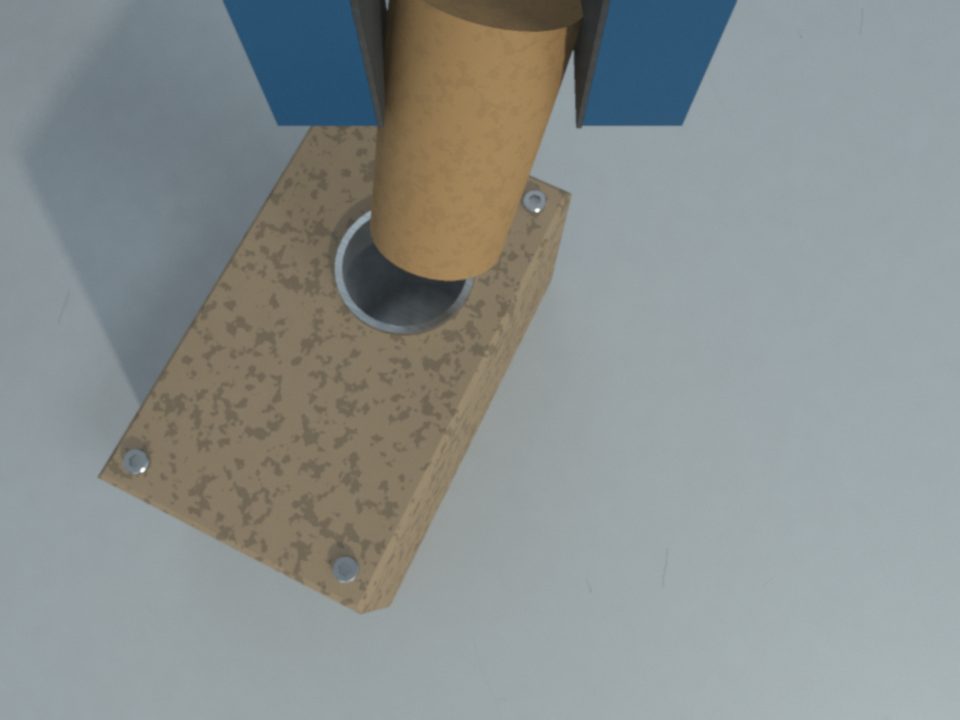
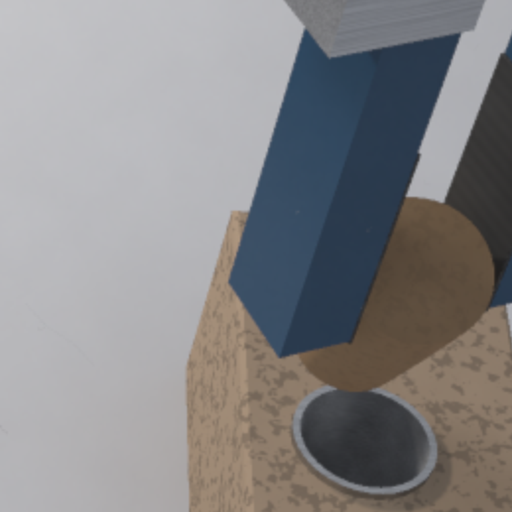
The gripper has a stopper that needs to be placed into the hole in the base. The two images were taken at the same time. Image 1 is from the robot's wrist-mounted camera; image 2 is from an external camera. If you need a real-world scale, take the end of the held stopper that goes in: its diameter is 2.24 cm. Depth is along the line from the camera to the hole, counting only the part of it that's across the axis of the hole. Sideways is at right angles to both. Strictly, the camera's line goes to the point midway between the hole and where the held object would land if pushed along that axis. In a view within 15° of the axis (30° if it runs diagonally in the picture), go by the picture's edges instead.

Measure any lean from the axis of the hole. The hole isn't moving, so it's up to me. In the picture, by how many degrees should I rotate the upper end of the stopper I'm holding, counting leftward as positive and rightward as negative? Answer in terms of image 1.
16°
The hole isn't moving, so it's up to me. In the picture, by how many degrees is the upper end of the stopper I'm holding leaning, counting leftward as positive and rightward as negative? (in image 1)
-16°
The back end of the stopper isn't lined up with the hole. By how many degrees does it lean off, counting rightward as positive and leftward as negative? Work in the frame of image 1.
+16°
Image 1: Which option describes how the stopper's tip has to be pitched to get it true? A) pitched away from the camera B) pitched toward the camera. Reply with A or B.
A
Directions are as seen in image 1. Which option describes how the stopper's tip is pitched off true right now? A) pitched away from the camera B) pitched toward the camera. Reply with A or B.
B
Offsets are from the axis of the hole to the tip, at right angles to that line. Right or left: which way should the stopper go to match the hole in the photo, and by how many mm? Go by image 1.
Left, 6.2 mm
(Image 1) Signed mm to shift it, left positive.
6.2 mm
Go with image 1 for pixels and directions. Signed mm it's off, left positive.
-6.2 mm
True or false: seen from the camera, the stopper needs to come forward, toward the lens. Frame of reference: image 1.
False
